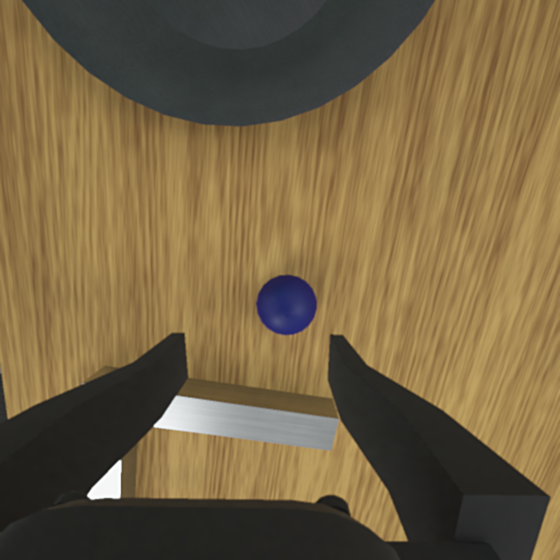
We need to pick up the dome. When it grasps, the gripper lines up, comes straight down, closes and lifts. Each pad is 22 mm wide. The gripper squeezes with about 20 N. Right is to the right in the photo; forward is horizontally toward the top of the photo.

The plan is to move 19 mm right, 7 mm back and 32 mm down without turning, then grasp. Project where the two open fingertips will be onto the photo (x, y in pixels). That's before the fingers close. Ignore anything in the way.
(240, 337) and (347, 338)

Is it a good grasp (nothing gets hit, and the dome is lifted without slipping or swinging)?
No

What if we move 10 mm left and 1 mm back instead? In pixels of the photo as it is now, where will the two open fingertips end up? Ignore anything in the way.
(163, 357) and (305, 359)

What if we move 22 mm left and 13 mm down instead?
(154, 342) and (280, 343)

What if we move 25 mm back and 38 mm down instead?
(214, 360) and (314, 361)

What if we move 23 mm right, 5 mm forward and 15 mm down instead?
(242, 331) and (367, 333)

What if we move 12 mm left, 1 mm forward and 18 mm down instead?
(177, 336) and (298, 337)

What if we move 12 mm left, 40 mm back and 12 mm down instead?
(180, 410) and (298, 412)

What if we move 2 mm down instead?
(188, 353) and (327, 354)

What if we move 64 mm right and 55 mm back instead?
(324, 457) and (452, 459)
